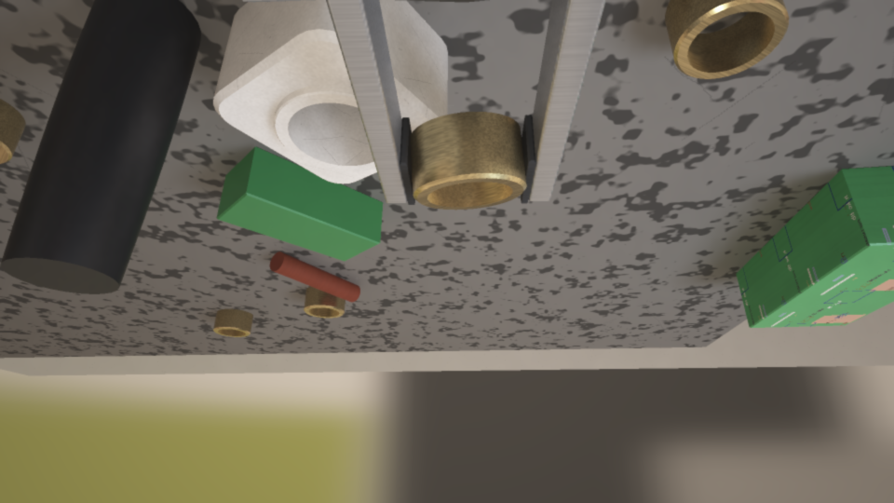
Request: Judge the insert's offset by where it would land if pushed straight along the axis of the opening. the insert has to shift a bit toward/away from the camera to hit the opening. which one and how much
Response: away, 16.7 mm
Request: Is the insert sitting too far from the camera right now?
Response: No
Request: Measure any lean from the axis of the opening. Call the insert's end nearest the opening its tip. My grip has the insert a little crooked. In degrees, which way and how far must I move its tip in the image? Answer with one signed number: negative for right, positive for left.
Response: -6°
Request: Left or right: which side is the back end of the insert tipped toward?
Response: Right
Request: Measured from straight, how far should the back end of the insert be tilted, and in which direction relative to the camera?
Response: 14°, toward the camera
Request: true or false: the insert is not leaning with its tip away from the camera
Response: true
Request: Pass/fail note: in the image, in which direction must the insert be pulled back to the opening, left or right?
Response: Left
